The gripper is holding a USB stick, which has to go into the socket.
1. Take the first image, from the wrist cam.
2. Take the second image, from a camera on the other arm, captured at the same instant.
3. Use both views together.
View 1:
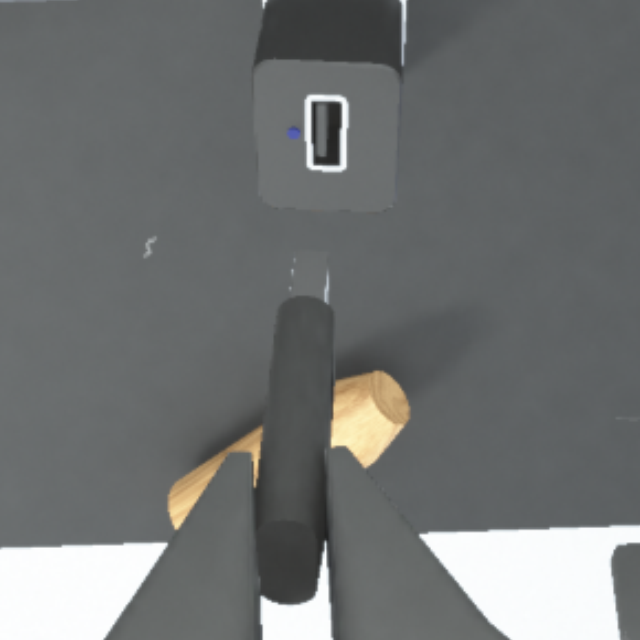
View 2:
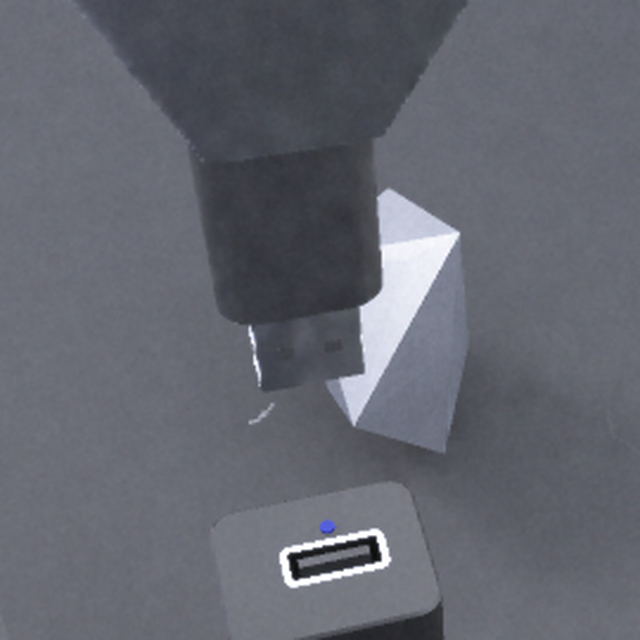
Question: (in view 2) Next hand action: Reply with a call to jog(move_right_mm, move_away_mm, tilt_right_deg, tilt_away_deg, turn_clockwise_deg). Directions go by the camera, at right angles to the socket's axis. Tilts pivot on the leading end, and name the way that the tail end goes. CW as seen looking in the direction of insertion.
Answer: jog(0.0, 0.0, 0, 0, 0)
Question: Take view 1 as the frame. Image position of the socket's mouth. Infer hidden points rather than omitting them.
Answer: (326, 134)
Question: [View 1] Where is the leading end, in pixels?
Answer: (312, 284)
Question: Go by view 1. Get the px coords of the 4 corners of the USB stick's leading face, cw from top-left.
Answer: (294, 249), (329, 250), (329, 316), (297, 315)
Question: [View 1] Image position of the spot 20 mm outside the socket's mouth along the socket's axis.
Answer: (319, 211)
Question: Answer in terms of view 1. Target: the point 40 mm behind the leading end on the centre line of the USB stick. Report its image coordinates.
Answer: (290, 522)
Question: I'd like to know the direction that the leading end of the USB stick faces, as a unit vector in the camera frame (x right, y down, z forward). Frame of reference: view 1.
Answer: [-0.01, -0.71, 0.70]
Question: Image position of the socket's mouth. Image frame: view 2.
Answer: (334, 557)
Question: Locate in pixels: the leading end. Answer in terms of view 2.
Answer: (310, 371)
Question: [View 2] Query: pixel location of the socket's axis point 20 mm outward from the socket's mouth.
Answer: (322, 460)
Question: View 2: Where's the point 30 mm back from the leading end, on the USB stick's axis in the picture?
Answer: (284, 165)
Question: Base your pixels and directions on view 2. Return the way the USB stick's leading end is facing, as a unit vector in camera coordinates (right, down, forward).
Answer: [-0.03, 0.67, 0.74]
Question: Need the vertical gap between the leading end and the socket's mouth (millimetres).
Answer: 36.1 mm
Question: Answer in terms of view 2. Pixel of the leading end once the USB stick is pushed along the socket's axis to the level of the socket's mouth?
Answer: (334, 558)
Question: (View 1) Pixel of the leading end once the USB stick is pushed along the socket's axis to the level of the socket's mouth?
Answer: (326, 134)
